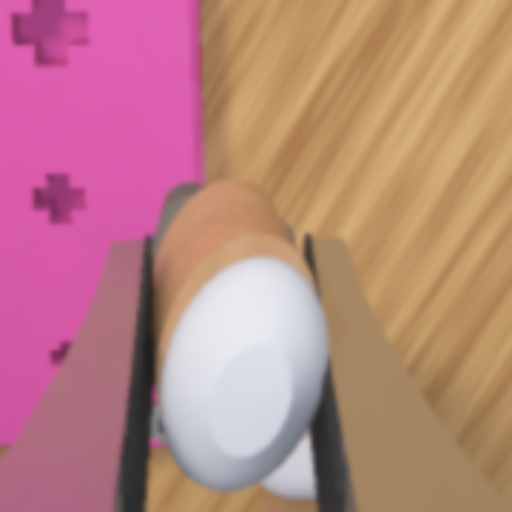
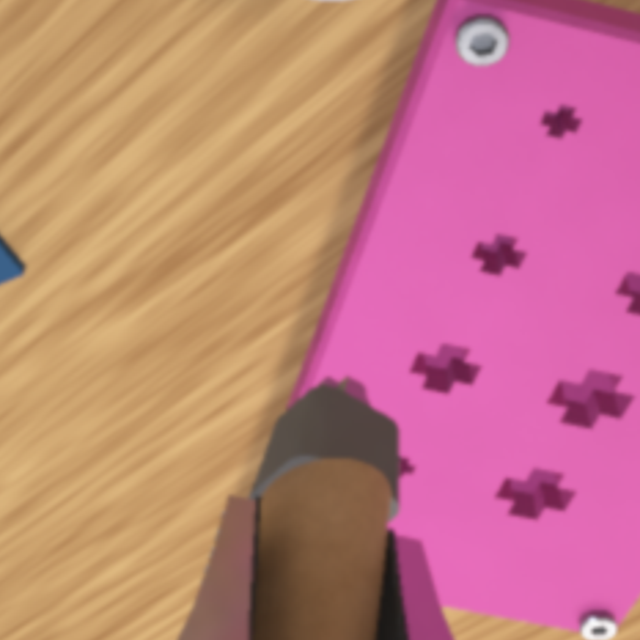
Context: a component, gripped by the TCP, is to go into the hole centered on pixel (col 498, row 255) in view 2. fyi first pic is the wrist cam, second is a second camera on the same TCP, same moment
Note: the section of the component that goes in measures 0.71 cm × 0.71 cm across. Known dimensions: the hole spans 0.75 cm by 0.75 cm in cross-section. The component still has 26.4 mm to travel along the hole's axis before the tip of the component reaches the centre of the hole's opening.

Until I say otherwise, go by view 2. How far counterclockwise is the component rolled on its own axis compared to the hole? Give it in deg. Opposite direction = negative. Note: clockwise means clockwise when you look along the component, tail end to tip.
-17
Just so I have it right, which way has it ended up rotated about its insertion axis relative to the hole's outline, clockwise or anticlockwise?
Clockwise
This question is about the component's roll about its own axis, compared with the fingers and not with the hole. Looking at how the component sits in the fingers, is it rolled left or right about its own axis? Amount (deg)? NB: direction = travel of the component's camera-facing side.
Right, 17°
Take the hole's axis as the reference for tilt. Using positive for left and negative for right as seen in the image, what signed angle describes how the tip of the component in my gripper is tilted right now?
-9°
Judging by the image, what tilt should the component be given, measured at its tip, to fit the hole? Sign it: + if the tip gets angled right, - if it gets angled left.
-9°
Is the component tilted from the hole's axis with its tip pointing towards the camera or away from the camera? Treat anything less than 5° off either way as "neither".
neither
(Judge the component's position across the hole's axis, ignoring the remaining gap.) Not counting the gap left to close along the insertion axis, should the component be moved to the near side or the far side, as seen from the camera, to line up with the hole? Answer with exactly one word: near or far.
far
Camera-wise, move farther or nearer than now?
Farther
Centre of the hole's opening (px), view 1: (59, 198)
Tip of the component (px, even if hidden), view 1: (206, 231)
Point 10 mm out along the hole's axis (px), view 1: (45, 224)
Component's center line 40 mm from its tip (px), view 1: (242, 370)
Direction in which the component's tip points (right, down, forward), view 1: [-0.07, -0.11, 0.99]
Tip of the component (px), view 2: (342, 391)
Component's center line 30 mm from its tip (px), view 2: (300, 633)
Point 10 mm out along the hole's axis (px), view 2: (508, 304)
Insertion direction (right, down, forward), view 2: [0.03, -0.51, 0.86]
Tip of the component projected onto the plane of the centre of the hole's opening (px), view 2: (342, 249)
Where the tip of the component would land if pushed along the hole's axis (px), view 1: (215, 161)
